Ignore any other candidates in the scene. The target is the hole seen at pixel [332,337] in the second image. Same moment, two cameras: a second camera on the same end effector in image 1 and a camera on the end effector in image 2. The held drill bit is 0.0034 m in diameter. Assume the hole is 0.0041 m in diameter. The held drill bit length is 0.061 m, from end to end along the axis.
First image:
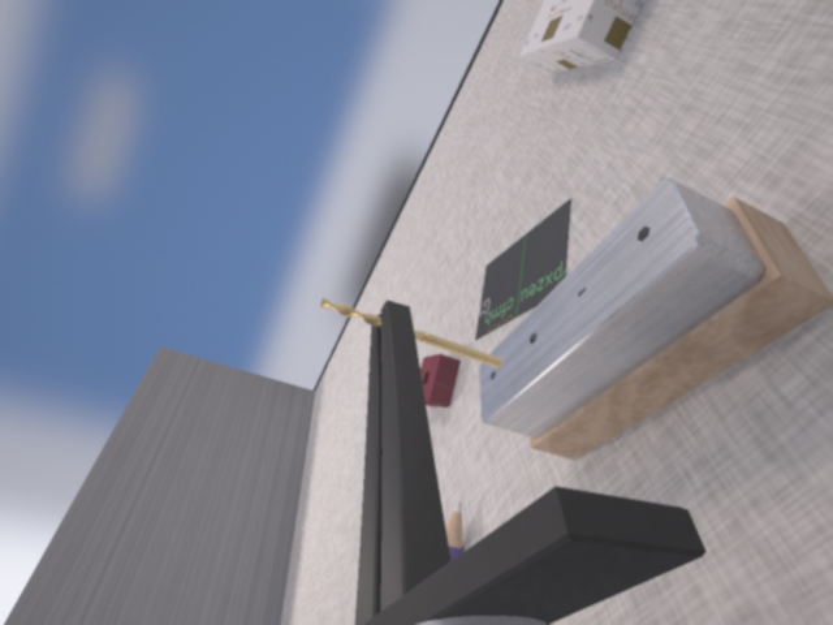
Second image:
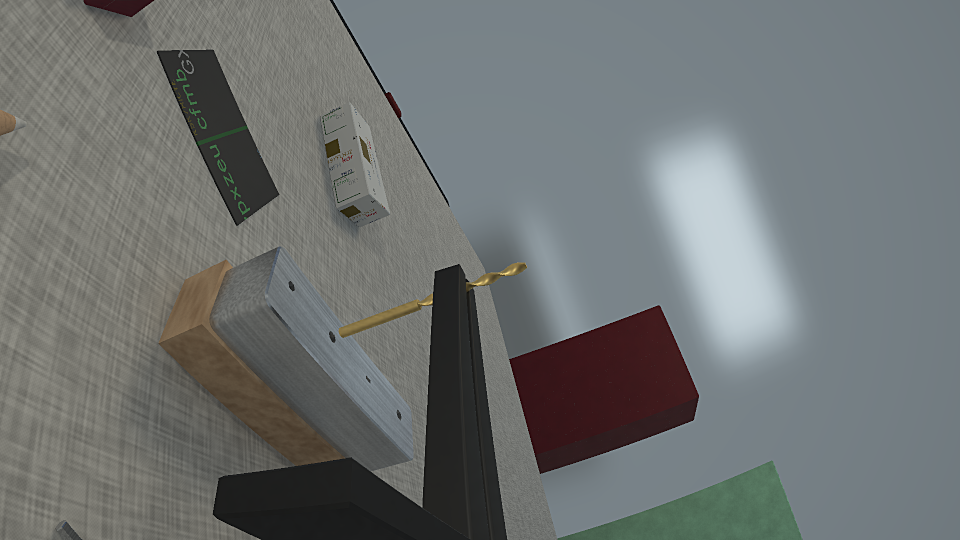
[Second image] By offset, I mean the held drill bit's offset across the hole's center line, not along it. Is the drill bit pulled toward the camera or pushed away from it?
pulled
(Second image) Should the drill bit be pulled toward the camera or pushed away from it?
pushed
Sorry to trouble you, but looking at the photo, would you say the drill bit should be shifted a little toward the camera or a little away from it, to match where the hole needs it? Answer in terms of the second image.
away
